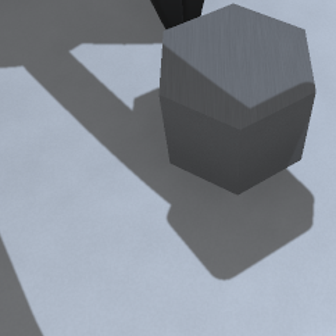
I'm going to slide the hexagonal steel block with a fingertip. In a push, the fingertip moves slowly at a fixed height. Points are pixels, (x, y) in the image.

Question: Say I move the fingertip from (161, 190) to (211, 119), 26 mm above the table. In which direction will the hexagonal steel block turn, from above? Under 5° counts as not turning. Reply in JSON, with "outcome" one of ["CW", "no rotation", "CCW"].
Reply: {"outcome": "no rotation"}
